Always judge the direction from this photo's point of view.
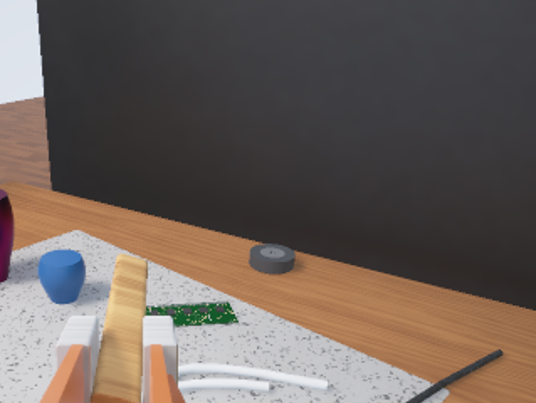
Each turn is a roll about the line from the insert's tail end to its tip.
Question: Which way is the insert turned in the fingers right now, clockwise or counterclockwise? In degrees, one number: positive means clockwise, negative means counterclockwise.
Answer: +17
